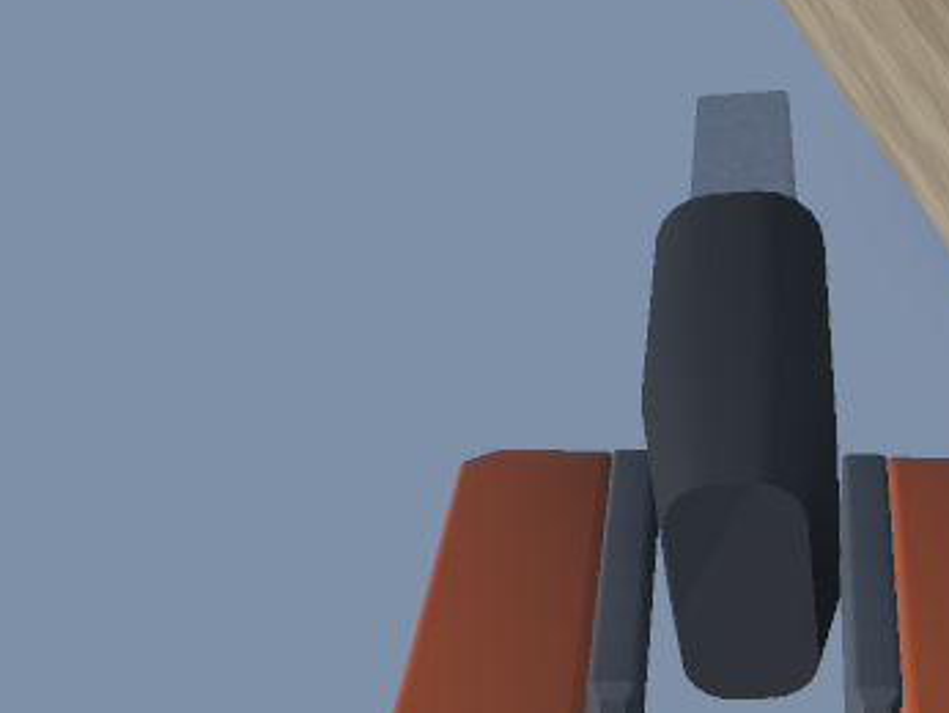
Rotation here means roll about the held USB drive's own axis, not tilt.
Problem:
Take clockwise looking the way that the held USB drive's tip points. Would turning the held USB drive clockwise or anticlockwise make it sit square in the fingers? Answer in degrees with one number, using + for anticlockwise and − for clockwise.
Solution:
-6
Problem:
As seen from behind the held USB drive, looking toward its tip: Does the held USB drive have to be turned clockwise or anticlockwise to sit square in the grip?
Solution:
clockwise
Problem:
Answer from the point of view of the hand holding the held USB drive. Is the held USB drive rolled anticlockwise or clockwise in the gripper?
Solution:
anticlockwise
